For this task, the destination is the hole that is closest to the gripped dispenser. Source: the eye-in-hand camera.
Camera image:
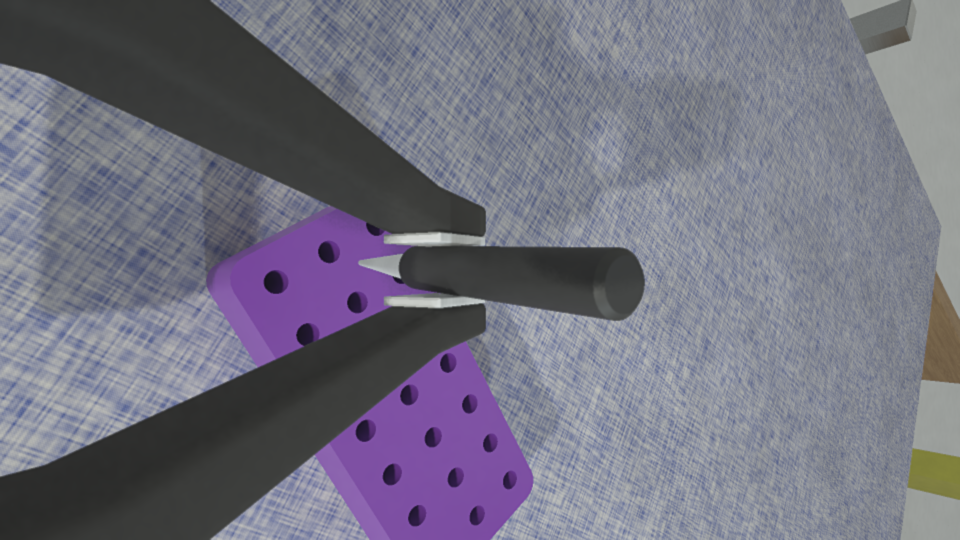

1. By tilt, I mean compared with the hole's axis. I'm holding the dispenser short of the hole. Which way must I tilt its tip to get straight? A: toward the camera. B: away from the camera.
A
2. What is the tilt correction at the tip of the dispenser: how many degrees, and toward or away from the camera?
3° toward the camera
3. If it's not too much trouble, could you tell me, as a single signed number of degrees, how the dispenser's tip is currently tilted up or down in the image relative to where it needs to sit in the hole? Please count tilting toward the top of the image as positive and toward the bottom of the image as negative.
+4°
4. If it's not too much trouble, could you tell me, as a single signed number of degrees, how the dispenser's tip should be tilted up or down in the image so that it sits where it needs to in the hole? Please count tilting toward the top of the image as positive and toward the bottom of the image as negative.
-4°
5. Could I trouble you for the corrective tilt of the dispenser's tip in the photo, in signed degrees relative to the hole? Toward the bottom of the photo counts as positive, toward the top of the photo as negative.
+4°
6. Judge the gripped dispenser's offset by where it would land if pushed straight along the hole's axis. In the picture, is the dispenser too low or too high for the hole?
It's too low in the picture.
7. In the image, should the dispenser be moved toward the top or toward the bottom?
Top
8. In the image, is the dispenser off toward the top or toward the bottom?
Bottom
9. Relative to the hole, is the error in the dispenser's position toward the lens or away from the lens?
Toward the lens
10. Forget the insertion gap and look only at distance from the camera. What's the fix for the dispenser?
Move it away from the camera.
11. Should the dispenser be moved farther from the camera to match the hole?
Yes
